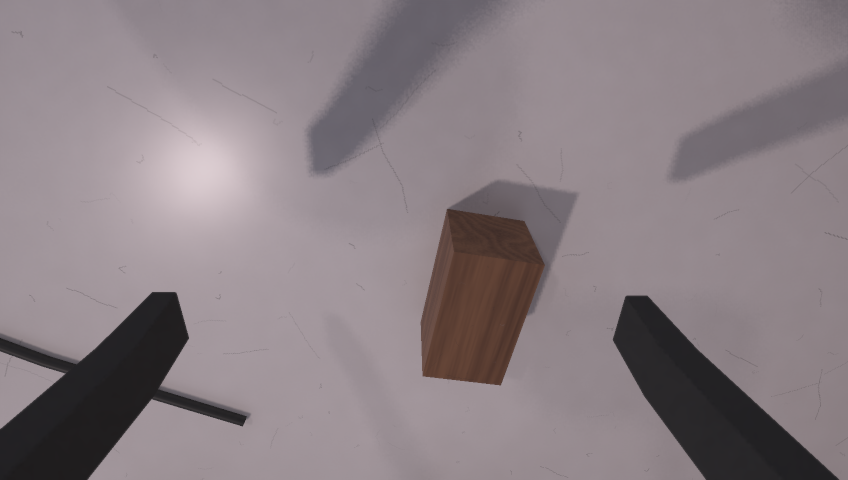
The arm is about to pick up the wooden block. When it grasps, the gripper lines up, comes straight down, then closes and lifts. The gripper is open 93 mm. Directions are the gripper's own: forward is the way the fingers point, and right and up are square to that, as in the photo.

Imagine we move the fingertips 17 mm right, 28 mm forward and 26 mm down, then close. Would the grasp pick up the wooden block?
Yes.

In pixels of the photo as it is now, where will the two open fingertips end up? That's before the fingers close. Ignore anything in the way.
(301, 327) and (617, 329)

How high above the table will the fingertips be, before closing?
22 mm

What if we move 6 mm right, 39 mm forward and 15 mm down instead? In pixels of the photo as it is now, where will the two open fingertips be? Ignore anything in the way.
(268, 273) and (575, 276)

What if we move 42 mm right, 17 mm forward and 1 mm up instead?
(385, 267) and (755, 271)

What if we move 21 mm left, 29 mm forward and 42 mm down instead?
(181, 365) and (485, 366)

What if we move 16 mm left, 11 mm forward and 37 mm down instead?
(168, 398) and (513, 397)

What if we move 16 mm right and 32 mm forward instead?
(291, 242) and (630, 246)

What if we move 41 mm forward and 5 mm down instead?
(245, 242) and (561, 246)
